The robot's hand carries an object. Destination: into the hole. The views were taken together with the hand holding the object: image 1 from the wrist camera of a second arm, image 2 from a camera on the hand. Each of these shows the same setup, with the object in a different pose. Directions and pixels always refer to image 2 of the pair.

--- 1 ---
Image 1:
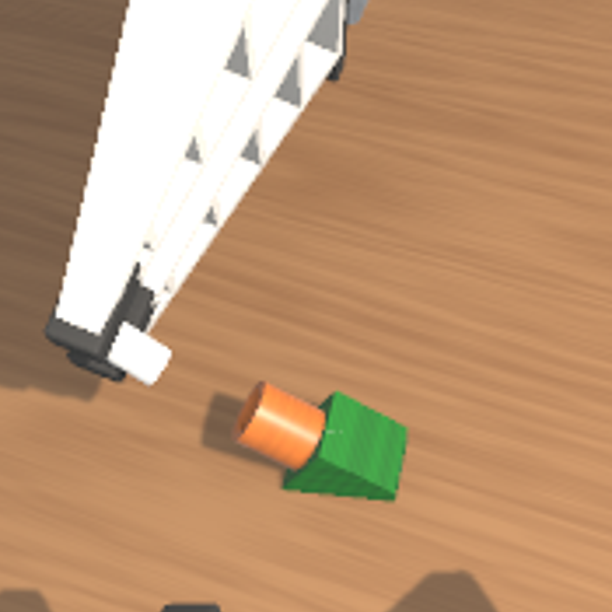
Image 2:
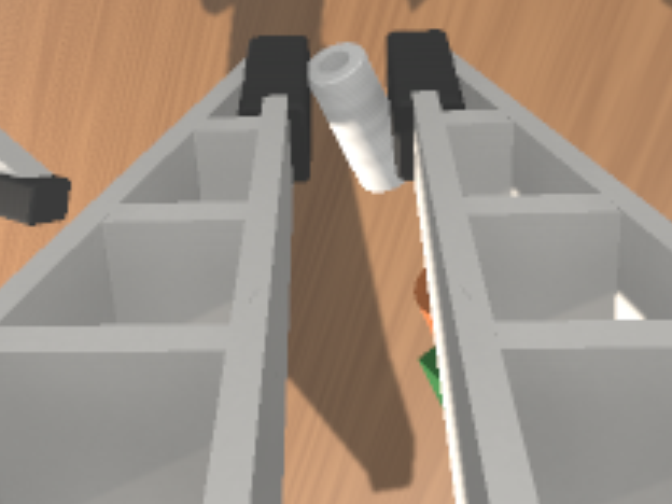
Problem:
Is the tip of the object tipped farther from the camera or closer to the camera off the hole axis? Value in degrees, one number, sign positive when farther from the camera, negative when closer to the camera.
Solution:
5

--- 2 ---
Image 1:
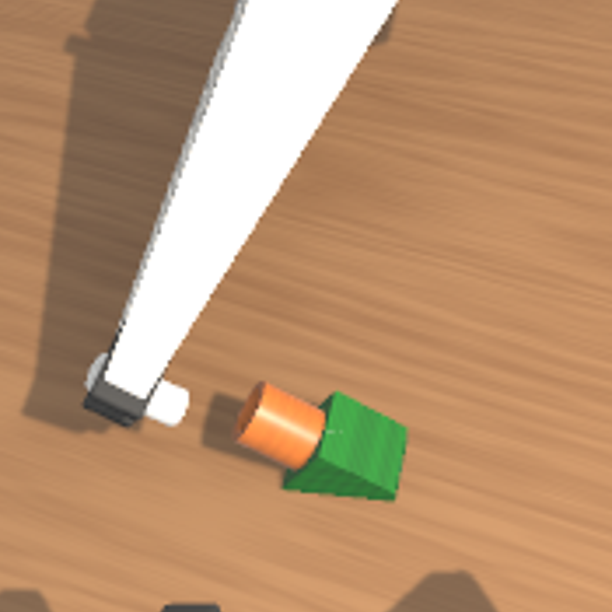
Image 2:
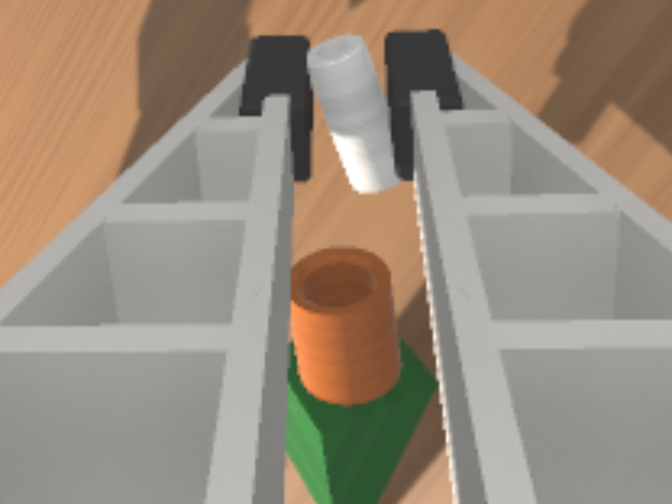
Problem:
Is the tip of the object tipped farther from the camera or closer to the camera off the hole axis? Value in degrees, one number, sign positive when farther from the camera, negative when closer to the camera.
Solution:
-4

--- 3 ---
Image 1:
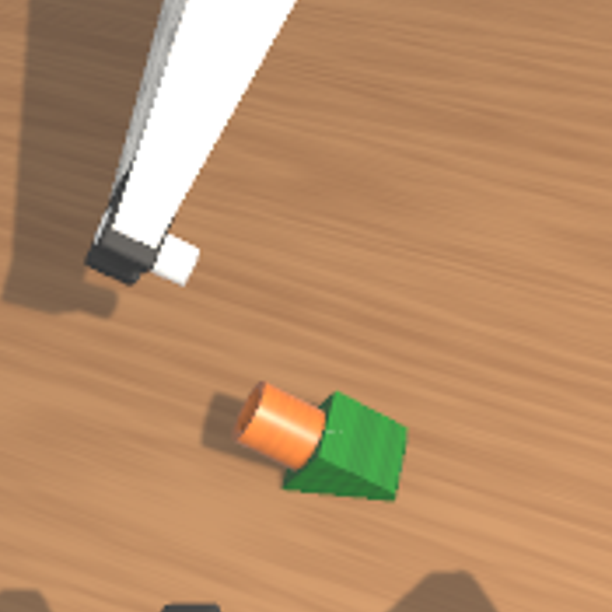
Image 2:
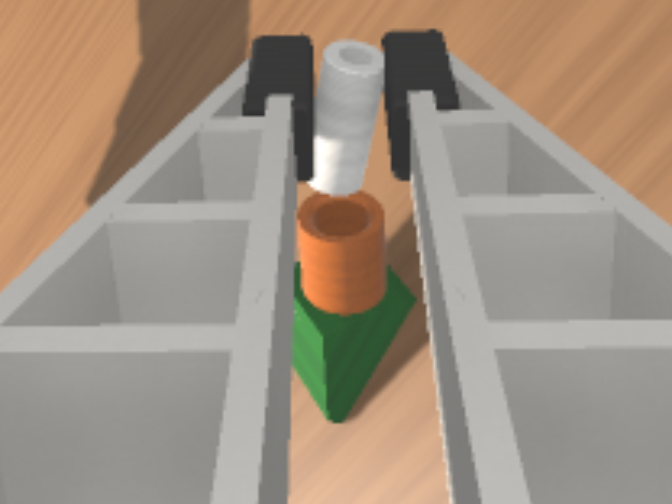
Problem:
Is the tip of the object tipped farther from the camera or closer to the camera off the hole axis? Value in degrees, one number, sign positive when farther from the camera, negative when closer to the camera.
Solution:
1

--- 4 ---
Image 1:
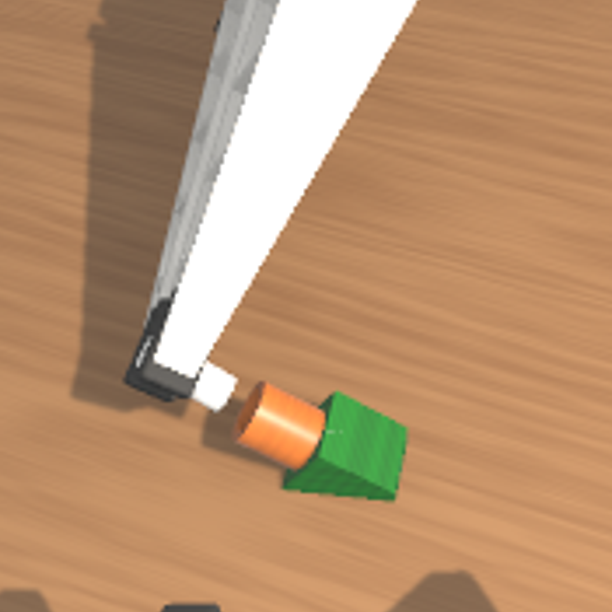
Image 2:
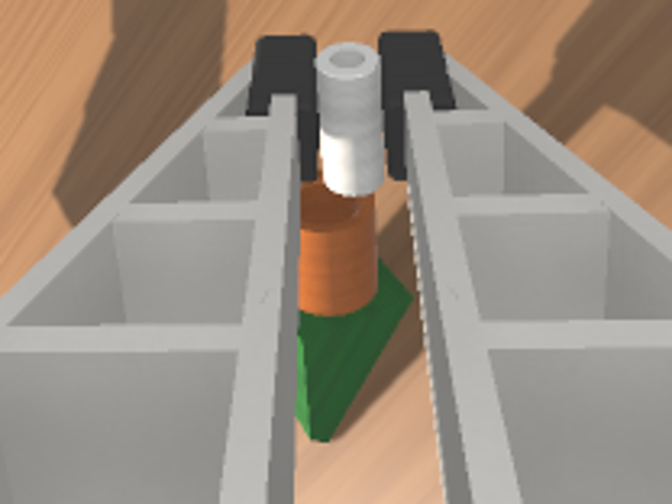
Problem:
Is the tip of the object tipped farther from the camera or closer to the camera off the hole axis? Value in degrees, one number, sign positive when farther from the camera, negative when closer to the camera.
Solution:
4

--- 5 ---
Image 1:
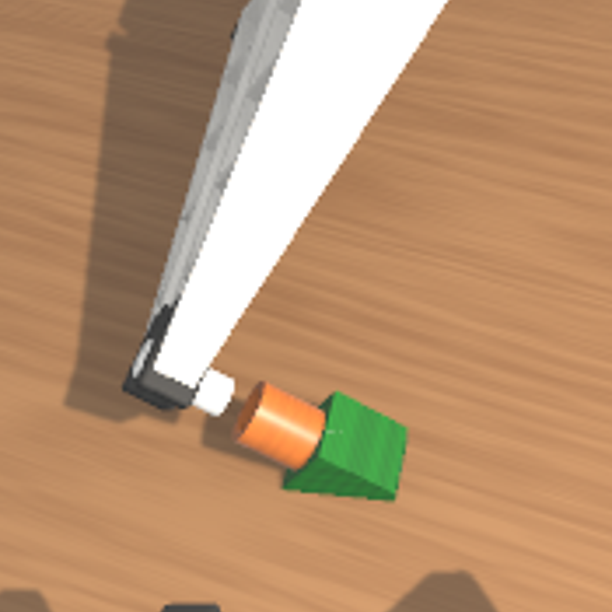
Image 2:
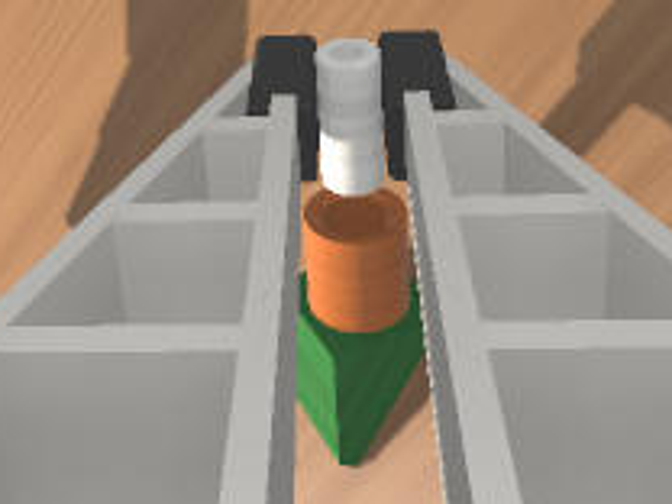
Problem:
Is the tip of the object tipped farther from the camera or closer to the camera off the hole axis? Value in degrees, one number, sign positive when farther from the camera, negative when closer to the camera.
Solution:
0
